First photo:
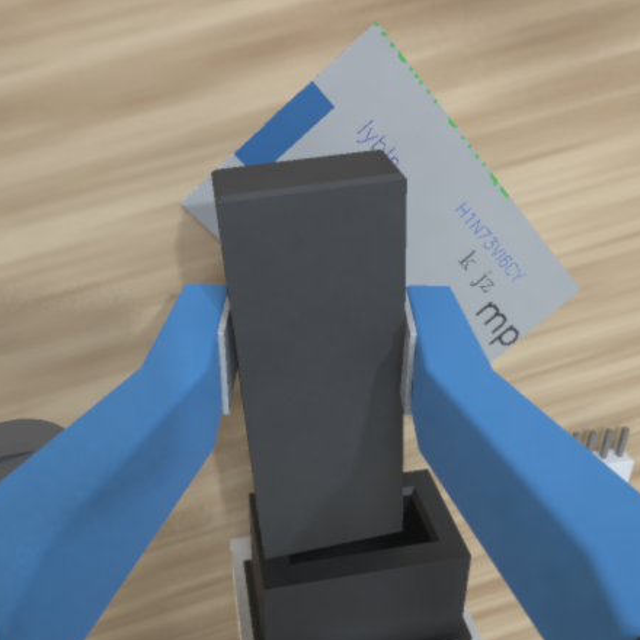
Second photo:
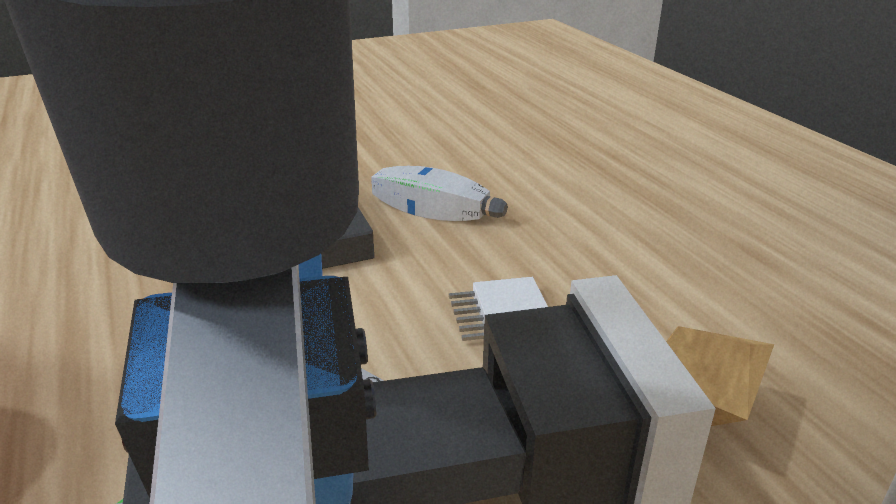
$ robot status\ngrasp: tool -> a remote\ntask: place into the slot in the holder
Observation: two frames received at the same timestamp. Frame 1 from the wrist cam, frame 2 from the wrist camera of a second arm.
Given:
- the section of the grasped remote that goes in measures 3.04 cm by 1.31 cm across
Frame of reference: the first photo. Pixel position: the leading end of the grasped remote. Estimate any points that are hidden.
(328, 523)

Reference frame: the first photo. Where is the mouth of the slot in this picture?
(354, 523)

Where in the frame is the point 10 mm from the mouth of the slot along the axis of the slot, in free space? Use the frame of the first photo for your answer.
(355, 489)

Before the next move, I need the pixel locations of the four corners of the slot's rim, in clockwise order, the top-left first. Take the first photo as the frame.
(279, 509), (411, 490), (432, 537), (290, 559)

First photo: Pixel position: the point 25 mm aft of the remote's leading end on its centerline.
(323, 441)

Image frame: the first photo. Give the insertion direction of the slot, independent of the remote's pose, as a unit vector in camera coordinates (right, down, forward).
[-0.01, 0.90, 0.43]

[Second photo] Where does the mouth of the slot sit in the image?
(504, 410)

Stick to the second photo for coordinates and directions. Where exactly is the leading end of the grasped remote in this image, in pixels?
(502, 426)

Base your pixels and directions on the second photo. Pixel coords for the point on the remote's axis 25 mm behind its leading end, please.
(403, 442)

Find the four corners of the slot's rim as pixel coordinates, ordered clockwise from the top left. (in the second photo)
(489, 348), (525, 435), (521, 480), (488, 390)

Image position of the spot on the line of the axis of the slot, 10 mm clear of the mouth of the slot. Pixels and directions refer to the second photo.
(466, 416)

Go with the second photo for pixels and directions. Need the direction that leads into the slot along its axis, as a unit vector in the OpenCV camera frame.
[0.98, -0.10, 0.19]

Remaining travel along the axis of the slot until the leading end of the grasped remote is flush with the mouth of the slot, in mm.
2.4 mm

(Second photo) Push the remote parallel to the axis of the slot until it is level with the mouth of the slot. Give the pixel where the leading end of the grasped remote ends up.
(511, 424)

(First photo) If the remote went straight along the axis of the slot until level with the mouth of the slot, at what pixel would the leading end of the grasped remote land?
(328, 531)

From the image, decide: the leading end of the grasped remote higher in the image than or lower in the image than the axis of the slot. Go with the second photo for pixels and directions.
lower

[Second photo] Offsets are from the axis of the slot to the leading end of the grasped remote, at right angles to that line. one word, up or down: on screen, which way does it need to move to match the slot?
up

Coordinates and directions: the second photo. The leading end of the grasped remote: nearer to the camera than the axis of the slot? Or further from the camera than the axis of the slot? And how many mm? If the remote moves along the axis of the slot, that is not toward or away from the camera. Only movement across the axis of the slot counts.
5.4 mm nearer

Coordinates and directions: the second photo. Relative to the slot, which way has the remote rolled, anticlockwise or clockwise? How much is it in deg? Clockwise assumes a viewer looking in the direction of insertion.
0 degrees

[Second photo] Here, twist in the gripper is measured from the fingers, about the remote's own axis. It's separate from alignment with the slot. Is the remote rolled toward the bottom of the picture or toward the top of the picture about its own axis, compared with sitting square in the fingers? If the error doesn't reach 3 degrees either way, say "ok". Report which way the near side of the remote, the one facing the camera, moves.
up

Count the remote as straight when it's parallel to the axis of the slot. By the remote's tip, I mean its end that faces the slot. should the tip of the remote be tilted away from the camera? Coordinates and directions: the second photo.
no

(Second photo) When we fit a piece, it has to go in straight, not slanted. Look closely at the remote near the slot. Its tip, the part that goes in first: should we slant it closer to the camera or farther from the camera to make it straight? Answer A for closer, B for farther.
A

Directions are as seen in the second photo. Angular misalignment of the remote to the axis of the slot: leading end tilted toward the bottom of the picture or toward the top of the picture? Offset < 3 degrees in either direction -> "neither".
neither

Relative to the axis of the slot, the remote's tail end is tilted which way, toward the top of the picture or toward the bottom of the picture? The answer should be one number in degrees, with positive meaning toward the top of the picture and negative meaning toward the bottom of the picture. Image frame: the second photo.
0
